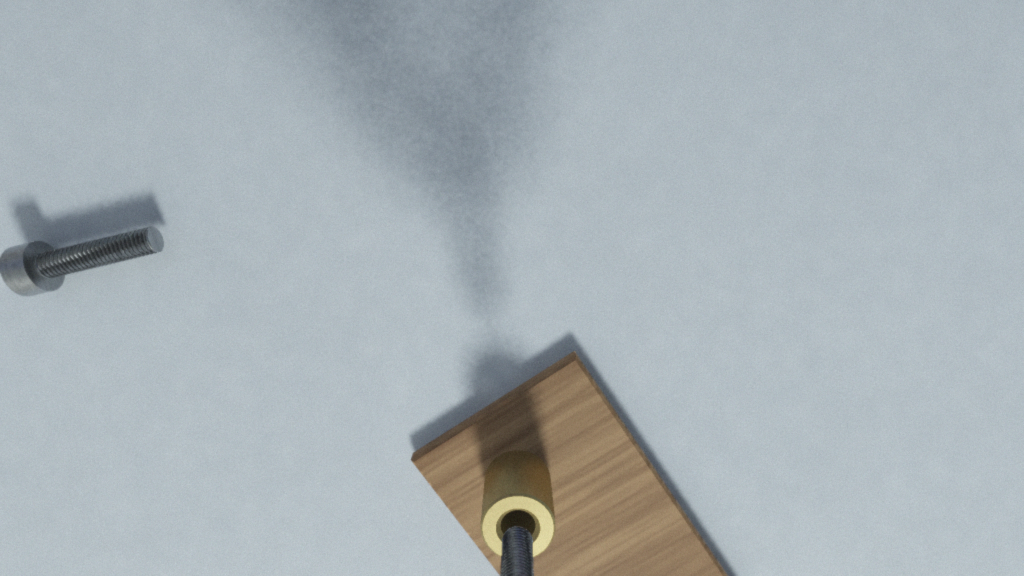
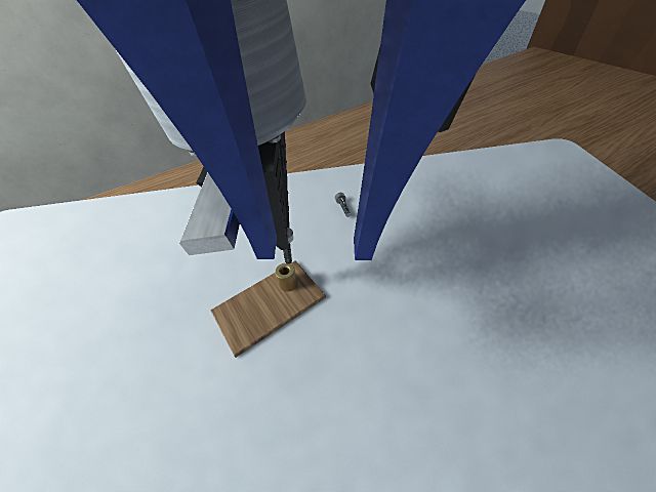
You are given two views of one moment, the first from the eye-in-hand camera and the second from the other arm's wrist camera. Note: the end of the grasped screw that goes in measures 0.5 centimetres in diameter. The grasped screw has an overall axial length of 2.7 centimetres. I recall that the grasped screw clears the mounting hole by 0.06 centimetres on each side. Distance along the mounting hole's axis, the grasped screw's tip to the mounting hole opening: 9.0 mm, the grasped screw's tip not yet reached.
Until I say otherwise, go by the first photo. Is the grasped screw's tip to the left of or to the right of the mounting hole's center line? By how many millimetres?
left, 0.1 mm
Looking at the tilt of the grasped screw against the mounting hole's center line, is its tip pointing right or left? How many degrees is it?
right, 1°
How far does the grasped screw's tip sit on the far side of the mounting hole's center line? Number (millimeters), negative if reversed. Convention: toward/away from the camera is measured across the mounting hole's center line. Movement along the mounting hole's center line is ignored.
-3.8
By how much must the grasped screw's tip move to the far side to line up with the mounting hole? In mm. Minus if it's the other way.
3.8
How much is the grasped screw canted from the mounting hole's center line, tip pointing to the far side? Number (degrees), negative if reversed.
4
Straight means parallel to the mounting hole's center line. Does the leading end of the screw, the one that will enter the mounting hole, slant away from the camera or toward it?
away
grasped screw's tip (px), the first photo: (517, 540)
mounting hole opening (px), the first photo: (518, 528)
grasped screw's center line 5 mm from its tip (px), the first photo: (517, 557)
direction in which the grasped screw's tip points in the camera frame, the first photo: [0.02, -0.14, 0.99]
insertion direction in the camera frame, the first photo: [0.01, -0.22, 0.98]
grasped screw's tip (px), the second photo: (288, 261)
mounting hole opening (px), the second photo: (284, 270)
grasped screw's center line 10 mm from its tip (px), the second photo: (287, 251)
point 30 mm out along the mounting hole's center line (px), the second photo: (276, 239)
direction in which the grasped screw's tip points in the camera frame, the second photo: [-0.02, 0.67, 0.74]
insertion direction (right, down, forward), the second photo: [0.05, 0.66, 0.75]
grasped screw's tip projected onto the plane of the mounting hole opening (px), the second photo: (290, 269)
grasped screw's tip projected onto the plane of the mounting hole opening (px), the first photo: (517, 508)
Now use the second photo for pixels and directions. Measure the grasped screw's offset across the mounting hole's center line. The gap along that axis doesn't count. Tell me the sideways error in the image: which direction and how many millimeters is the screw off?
Right, 3.7 mm
